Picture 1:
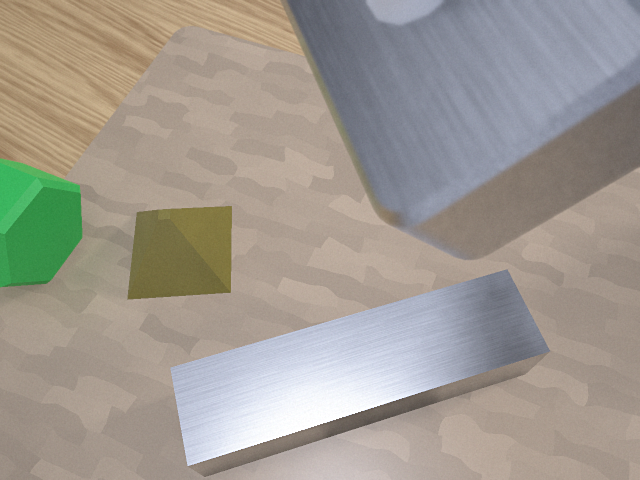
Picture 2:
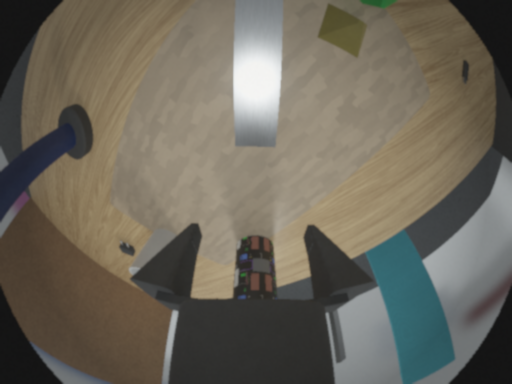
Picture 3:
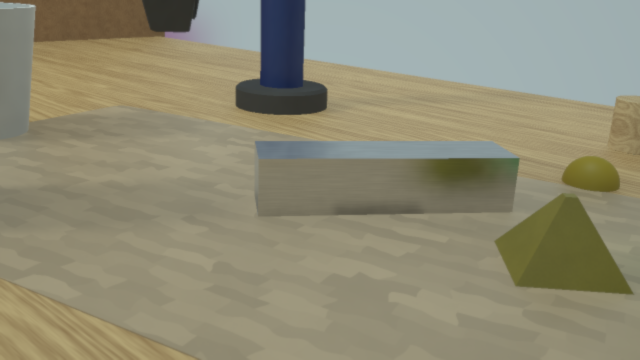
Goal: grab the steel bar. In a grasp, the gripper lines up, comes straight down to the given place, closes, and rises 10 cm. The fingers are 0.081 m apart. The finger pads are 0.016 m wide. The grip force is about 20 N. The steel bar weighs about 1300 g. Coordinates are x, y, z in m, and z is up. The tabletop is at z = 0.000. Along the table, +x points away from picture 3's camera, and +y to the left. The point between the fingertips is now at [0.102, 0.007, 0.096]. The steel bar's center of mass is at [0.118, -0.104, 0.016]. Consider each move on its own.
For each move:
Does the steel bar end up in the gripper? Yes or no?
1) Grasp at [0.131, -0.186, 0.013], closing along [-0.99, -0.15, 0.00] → No
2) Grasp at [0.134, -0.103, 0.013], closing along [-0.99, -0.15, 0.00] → Yes
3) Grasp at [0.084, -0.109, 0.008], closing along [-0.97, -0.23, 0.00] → No
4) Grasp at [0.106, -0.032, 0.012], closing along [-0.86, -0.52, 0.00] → No
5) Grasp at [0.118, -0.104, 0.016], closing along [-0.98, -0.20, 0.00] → Yes
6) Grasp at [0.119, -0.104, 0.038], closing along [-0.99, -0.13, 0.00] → No
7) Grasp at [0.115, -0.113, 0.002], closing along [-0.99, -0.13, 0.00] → Yes
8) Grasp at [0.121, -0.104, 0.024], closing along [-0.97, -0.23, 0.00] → Yes
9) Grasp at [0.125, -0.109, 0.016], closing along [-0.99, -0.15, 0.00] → Yes
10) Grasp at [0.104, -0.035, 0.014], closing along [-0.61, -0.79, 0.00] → No
